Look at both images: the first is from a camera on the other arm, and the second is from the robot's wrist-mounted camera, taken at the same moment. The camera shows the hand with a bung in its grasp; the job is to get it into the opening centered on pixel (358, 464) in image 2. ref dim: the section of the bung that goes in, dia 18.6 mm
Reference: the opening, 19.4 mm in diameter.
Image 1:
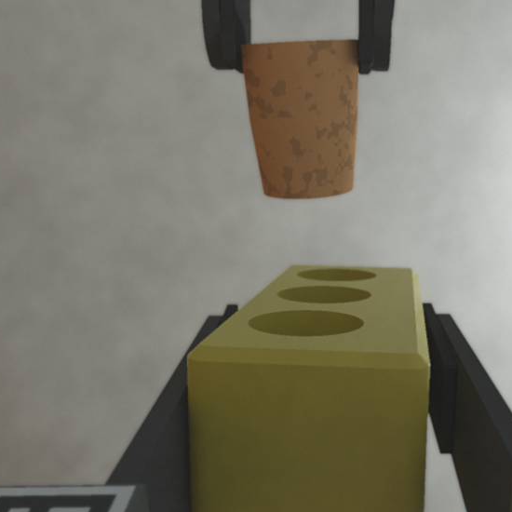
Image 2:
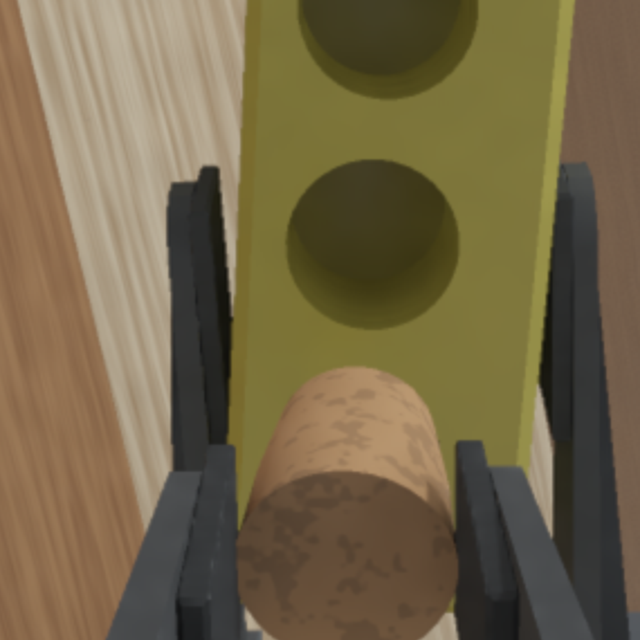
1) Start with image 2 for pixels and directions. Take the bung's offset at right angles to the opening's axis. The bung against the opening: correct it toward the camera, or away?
away
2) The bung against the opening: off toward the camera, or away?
toward the camera
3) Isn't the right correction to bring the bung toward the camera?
No
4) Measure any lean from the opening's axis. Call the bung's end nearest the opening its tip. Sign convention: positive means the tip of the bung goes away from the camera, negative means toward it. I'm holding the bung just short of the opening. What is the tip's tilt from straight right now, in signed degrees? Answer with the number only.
-9
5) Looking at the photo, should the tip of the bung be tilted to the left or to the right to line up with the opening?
To the left.
